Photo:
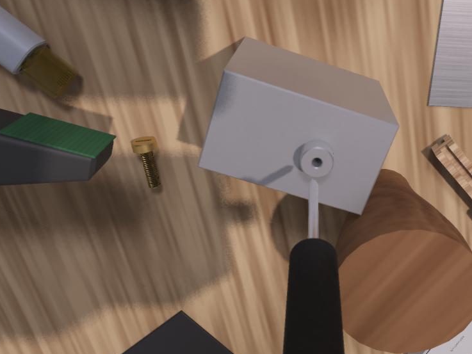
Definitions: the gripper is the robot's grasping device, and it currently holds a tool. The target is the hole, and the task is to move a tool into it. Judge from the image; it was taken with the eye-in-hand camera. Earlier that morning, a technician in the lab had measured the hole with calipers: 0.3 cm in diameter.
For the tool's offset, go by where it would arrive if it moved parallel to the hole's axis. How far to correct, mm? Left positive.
-1 mm
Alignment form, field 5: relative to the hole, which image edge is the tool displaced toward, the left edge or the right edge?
Left edge
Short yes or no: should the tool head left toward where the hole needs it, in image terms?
No
